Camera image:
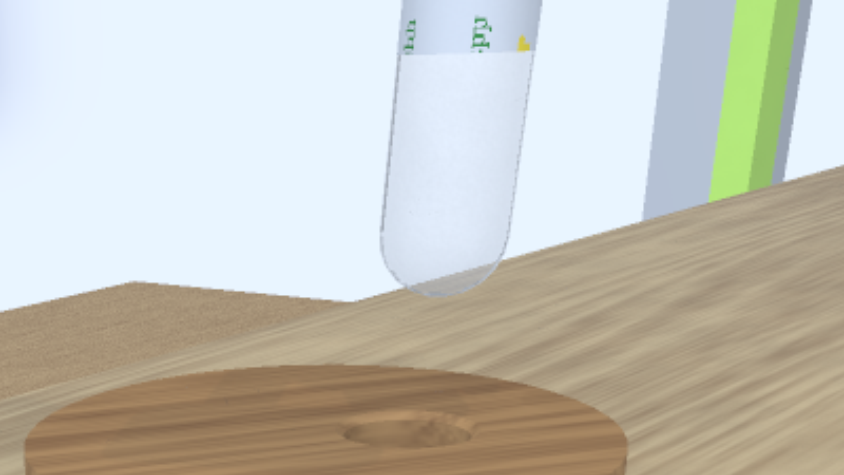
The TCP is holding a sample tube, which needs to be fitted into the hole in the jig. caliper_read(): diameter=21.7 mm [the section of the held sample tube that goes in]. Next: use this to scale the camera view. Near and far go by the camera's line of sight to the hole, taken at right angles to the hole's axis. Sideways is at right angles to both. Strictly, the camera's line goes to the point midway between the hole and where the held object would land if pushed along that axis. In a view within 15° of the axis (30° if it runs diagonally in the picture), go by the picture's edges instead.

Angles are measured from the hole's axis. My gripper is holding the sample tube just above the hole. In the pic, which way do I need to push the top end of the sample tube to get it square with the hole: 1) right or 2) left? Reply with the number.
2
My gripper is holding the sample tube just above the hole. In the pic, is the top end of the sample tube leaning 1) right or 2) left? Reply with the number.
1
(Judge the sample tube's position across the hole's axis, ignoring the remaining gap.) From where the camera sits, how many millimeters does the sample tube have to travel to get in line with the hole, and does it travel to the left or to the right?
4 mm, to the left
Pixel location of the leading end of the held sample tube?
(436, 294)
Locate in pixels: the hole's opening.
(406, 428)
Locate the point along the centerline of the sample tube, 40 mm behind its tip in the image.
(464, 57)
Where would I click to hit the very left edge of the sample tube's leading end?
(423, 294)
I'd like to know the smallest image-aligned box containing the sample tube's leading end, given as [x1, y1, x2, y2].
[423, 292, 449, 296]
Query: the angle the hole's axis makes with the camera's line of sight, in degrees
74 degrees
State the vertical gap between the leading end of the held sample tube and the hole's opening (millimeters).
25 mm
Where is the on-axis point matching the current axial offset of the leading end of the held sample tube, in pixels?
(414, 296)
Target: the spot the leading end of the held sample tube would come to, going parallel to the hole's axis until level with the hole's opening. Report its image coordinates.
(428, 426)
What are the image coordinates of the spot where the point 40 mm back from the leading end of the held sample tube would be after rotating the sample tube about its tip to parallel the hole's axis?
(451, 58)
